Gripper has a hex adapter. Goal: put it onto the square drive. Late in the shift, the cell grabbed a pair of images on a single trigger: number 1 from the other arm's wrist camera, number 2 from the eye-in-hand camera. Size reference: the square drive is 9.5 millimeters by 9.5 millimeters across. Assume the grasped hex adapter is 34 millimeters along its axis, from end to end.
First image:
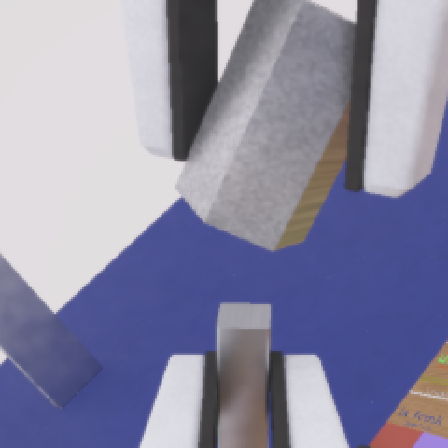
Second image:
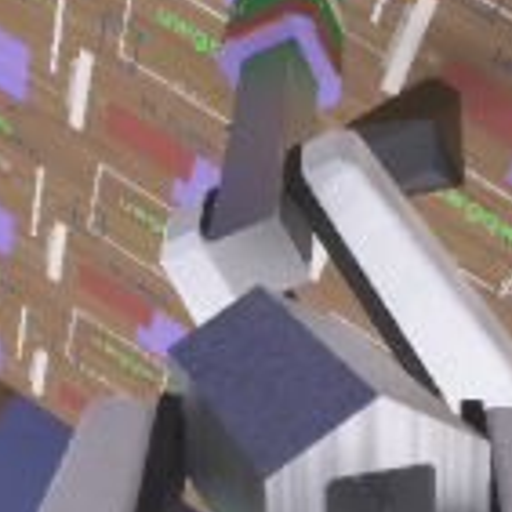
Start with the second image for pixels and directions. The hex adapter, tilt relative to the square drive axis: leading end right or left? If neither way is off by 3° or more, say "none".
Left
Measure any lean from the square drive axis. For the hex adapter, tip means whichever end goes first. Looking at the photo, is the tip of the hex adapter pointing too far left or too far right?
It's pointing too far left.
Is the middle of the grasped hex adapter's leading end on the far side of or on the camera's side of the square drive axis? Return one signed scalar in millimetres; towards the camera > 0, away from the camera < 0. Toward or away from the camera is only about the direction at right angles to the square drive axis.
-4
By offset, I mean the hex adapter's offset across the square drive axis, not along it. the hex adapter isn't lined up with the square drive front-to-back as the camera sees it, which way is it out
back, away from the camera
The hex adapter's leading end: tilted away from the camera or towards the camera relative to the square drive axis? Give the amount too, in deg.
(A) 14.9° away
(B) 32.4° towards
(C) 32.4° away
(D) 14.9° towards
A
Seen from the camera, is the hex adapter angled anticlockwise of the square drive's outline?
No
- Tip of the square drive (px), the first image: (244, 315)
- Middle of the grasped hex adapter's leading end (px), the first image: (239, 216)
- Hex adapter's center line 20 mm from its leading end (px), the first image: (291, 104)
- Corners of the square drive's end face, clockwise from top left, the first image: (220, 302), (271, 304), (269, 329), (215, 327)
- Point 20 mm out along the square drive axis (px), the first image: (244, 211)
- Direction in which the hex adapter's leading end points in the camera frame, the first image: [-0.41, 0.83, 0.38]
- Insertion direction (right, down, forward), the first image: [0.00, 0.91, 0.42]
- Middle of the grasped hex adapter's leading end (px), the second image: (261, 387)
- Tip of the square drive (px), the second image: (259, 262)
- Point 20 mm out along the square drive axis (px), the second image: (249, 352)
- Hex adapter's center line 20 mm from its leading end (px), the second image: (323, 458)
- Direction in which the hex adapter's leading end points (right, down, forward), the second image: [-0.35, -0.27, 0.90]
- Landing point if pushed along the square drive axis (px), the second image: (270, 291)
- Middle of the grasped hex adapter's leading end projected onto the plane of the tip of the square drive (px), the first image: (239, 326)
